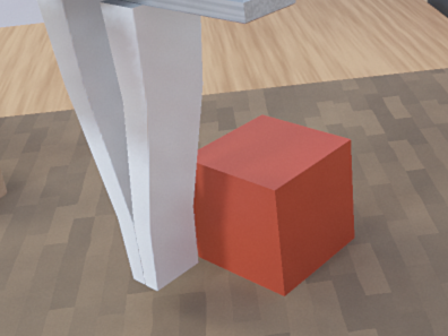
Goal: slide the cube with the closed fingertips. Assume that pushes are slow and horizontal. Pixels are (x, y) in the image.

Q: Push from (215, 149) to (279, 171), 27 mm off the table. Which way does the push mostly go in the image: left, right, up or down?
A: right

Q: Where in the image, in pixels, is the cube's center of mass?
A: (272, 199)

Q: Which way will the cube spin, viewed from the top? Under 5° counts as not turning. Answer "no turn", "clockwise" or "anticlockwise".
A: clockwise
